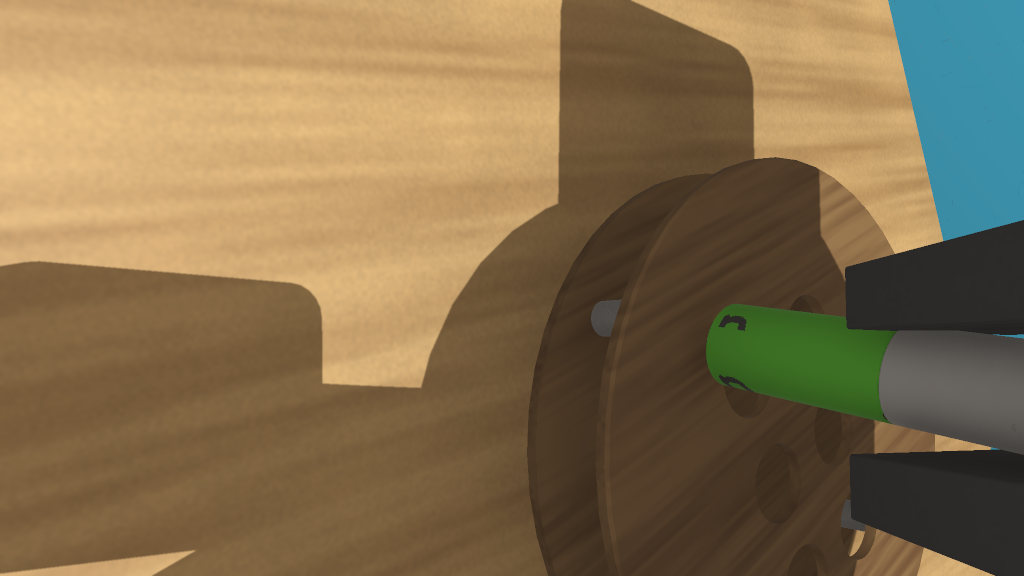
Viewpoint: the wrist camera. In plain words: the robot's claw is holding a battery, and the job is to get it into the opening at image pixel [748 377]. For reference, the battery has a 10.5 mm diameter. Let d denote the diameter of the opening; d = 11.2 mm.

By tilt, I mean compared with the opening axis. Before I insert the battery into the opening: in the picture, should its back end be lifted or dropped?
Lifted
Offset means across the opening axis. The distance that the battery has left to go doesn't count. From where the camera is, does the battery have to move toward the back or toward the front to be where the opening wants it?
back
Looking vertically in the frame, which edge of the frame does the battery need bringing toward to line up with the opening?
The bottom edge
